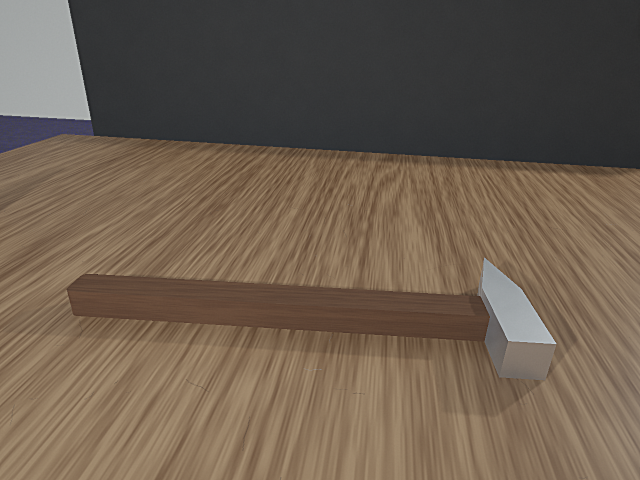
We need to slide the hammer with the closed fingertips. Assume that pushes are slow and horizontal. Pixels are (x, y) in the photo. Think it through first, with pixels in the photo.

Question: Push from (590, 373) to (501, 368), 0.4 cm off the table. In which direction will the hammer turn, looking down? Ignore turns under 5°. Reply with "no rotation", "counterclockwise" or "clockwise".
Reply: Center of mass: (468, 316)
Looking along the push, its line passes 3.5 cm left of the center of mass.
Pushing on the left turns it clockwise.
Answer: clockwise
